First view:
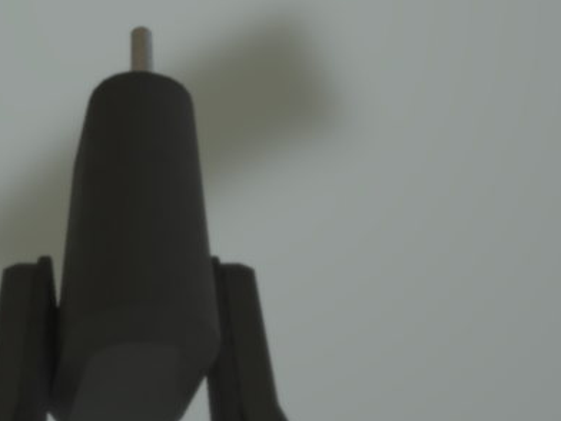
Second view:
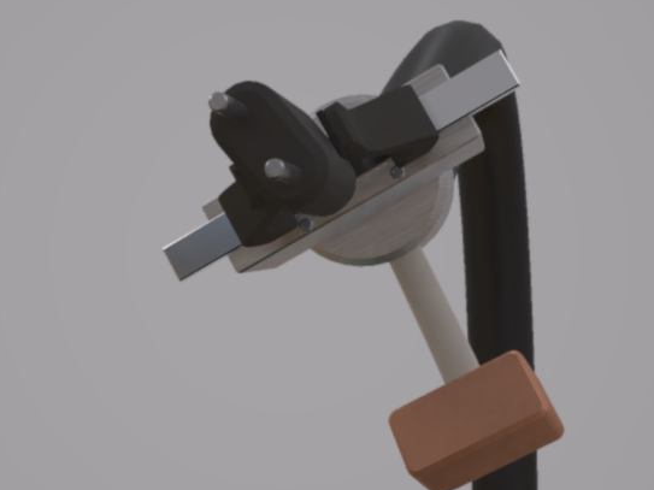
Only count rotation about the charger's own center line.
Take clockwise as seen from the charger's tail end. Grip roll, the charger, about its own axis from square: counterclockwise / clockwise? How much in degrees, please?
Clockwise, 12°
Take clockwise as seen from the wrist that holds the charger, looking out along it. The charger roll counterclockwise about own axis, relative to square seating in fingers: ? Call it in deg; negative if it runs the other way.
-12
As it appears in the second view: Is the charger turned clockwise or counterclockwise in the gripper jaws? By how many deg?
Counterclockwise, 12°
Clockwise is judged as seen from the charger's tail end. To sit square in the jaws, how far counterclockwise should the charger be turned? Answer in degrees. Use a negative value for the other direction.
+12
